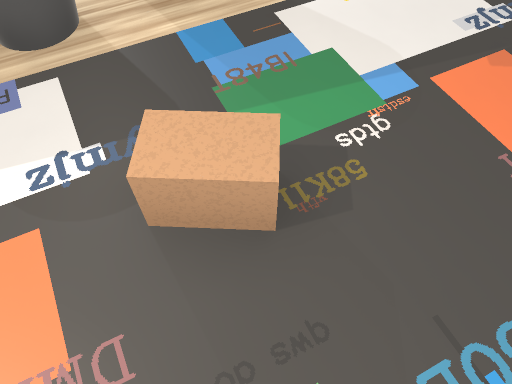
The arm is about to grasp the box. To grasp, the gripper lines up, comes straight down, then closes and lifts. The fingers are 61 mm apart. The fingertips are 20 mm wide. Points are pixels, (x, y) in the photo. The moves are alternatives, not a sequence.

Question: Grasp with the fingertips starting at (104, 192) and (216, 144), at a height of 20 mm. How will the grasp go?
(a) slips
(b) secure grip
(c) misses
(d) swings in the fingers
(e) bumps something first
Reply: e

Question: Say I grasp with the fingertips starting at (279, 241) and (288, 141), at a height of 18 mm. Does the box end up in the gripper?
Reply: Yes

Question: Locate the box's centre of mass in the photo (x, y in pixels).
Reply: (211, 171)

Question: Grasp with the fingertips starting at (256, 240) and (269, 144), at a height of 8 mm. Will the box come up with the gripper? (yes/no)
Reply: yes

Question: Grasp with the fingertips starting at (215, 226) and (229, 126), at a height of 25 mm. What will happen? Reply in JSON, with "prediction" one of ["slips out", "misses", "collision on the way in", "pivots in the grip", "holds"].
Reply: {"prediction": "holds"}

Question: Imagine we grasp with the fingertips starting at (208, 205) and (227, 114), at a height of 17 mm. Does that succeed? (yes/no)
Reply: no

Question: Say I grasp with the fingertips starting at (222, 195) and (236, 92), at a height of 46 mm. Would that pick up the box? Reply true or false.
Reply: false

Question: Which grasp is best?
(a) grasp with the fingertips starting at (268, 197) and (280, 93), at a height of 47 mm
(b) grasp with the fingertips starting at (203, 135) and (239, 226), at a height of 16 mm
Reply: (b)
